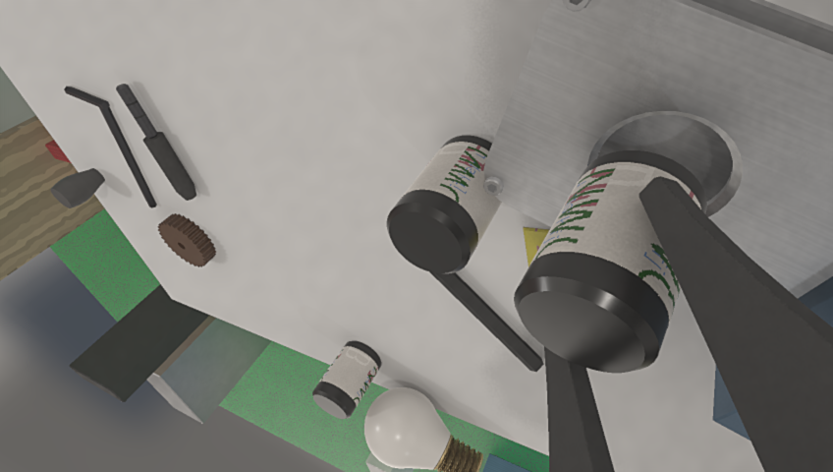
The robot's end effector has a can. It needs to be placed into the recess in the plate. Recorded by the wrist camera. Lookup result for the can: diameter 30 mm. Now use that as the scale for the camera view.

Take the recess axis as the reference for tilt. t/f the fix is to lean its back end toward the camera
true
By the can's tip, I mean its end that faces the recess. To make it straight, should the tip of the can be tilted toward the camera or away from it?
The tip should be tilted 6° away from the camera.
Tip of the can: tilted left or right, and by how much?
Right by 7°
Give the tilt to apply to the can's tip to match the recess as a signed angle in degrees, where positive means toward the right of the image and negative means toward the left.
-7°
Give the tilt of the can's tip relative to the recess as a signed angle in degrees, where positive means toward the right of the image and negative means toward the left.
+7°
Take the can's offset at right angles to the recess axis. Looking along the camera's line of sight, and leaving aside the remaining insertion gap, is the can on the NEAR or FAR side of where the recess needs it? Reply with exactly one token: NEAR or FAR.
FAR
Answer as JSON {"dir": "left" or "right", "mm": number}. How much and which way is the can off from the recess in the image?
{"dir": "left", "mm": 3}
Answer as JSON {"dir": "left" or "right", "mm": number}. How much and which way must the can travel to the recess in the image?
{"dir": "right", "mm": 3}
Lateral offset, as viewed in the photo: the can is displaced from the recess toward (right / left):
Left
